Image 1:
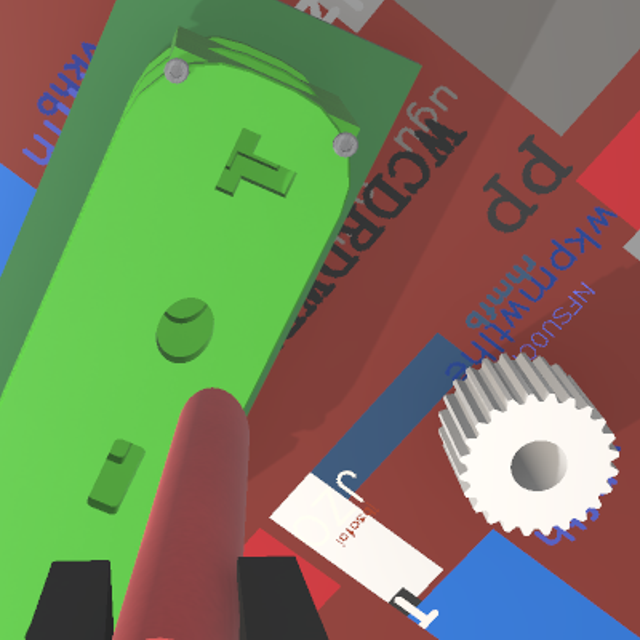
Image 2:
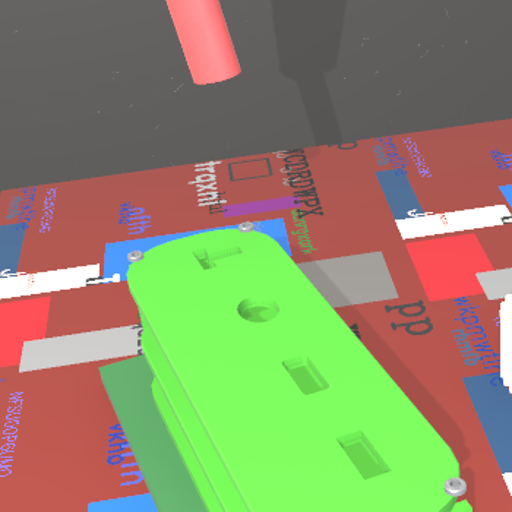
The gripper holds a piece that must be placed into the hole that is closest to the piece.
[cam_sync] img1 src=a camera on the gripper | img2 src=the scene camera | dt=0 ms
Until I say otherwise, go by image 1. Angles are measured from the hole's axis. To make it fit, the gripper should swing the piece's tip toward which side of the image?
Left
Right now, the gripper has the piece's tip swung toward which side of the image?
Right
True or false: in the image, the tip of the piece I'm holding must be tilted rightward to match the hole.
False
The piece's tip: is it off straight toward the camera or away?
Away, by 11°.
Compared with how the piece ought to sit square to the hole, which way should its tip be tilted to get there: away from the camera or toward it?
Toward it
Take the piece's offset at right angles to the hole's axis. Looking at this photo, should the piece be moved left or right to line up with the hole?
It should be moved left.
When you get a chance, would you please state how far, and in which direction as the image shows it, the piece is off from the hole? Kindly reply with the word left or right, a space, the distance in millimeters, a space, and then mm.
right 5 mm
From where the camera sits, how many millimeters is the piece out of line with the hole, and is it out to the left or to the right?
5 mm, to the right
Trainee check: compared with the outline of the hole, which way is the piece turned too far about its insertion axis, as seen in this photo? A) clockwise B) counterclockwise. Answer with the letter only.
B
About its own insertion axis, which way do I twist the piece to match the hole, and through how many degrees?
Clockwise, through 25 degrees.
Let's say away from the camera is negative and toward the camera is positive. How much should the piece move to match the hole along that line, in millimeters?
-8 mm
